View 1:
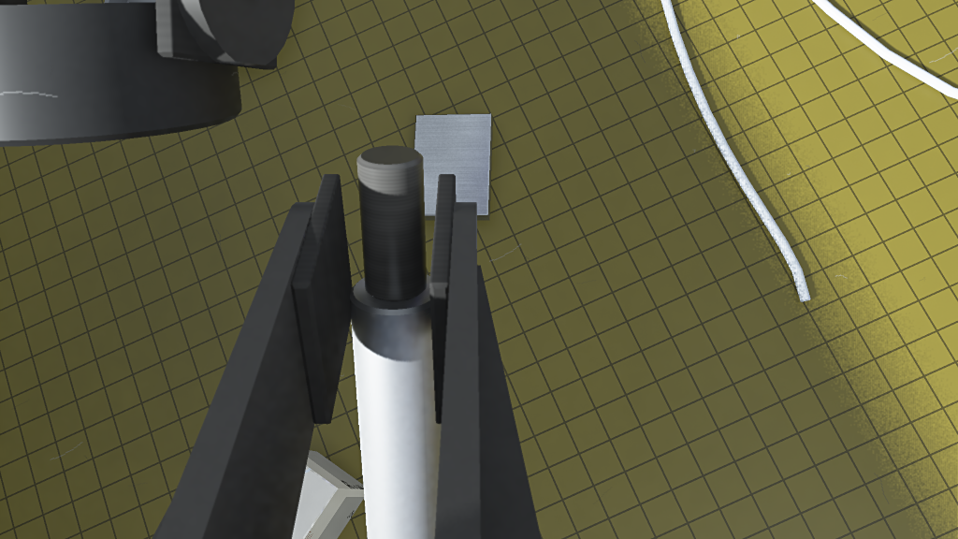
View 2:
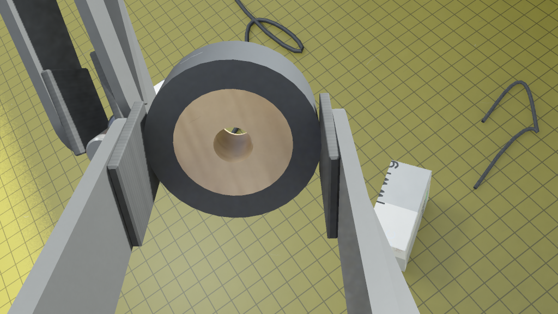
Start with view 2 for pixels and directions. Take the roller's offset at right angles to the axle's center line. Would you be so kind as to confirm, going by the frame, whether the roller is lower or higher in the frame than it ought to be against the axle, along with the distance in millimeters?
Higher, 12.3 mm

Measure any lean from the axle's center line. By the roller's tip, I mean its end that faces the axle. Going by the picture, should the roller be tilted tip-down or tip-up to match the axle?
tip-down

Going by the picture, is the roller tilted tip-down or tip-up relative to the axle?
tip-up

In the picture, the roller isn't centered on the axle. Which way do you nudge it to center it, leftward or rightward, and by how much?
Leftward, 40.2 mm

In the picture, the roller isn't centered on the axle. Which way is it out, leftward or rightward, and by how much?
Rightward, 40.2 mm

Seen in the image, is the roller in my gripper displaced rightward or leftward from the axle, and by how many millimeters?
Rightward, 40.2 mm

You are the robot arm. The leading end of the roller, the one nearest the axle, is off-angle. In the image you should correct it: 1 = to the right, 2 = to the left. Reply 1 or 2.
1

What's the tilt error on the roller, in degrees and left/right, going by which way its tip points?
4.7° left
